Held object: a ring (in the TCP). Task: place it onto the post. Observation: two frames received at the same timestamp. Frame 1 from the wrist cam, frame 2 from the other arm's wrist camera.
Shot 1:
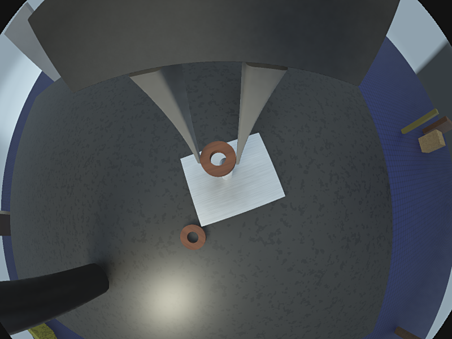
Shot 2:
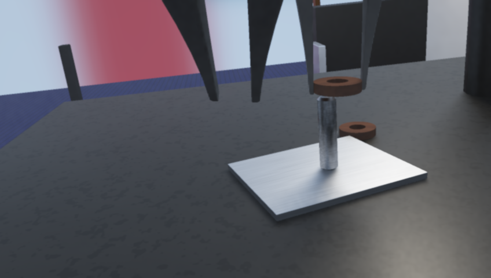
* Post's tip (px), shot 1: (226, 163)
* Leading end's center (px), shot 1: (218, 160)
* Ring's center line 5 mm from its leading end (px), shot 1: (218, 158)
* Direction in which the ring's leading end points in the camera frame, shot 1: [0.07, 0.18, 0.98]
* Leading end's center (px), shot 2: (337, 91)
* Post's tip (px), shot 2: (326, 96)
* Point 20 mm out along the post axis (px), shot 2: (325, 69)
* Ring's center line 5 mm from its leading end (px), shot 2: (337, 84)
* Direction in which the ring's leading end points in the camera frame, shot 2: [0.06, 0.95, 0.32]
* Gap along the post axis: 3 mm
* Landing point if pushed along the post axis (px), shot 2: (337, 96)
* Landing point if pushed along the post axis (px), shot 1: (218, 161)

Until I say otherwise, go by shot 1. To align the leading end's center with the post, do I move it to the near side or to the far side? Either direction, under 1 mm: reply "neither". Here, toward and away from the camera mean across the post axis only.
Near side

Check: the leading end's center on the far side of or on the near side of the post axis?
Far side

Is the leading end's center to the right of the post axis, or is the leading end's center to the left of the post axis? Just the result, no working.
Left

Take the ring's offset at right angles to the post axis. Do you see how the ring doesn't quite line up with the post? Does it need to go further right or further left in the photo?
It needs to go further right.
